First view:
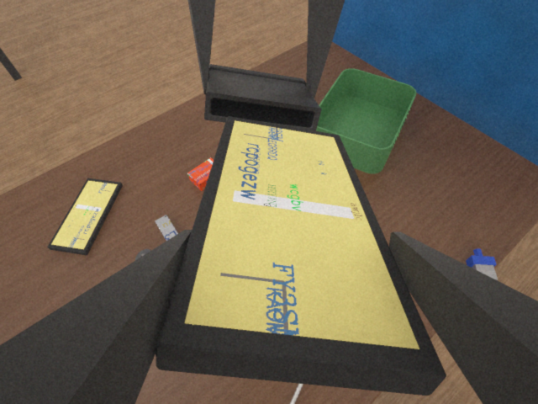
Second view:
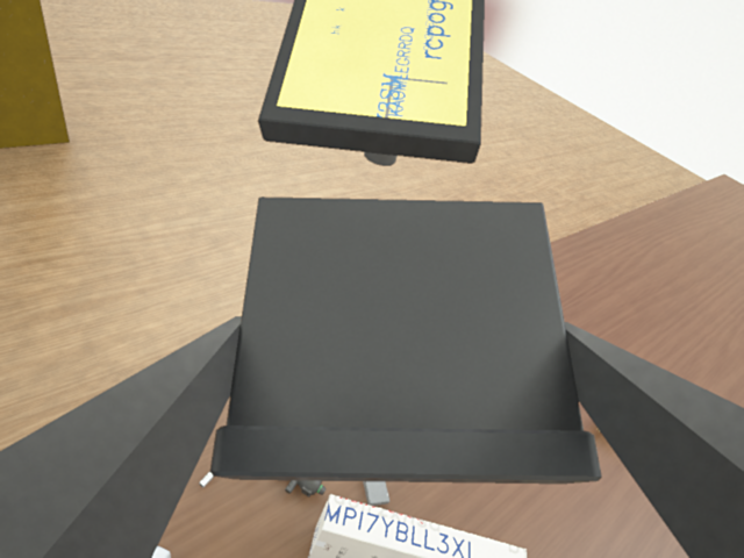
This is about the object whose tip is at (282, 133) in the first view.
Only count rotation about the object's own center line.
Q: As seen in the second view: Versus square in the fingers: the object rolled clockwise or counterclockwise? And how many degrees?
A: Counterclockwise, 9.3 degrees
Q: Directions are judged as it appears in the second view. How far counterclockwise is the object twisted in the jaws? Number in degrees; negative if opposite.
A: 9.3
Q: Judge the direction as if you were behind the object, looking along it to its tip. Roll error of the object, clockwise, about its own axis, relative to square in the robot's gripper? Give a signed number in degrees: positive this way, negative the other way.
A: 9.3
